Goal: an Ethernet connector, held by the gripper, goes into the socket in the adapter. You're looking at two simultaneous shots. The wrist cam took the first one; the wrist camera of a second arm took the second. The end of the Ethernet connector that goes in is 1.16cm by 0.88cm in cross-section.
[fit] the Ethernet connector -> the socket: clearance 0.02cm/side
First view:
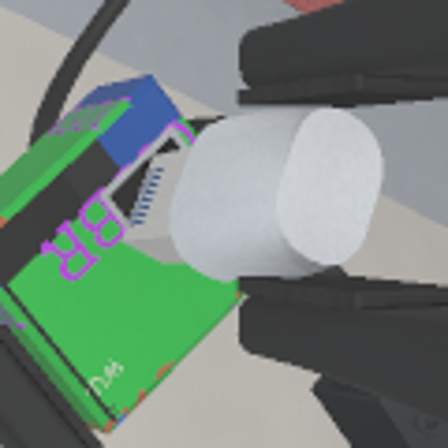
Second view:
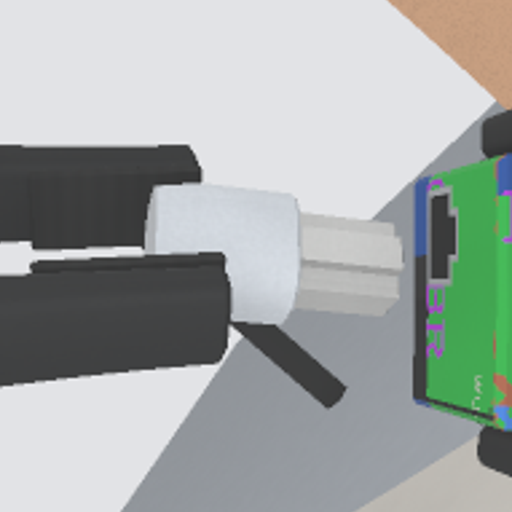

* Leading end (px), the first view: (157, 209)
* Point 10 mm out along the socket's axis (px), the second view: (375, 234)
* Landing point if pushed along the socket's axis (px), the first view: (129, 211)
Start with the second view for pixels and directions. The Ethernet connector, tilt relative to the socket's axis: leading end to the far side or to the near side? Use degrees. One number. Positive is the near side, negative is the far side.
0
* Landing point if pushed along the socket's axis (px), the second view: (439, 271)
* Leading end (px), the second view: (389, 270)
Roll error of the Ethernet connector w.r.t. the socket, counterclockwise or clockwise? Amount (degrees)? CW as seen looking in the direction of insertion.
Counterclockwise, 24°
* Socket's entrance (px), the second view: (439, 236)
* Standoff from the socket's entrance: 0.0077 m
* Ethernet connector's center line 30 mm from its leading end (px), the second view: (181, 248)
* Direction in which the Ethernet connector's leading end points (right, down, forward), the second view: [0.98, 0.09, 0.18]
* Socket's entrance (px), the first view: (156, 186)
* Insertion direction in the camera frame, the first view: [-0.28, 0.04, 0.96]
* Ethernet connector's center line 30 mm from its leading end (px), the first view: (305, 189)
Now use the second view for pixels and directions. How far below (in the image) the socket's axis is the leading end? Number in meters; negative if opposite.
+0.0050
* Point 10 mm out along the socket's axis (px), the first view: (193, 183)
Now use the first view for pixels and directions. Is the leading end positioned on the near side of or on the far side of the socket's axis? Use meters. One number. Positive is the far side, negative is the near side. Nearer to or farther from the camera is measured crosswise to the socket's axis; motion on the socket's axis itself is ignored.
-0.0040
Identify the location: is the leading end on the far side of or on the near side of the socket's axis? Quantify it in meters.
Near side, 0.0040 m
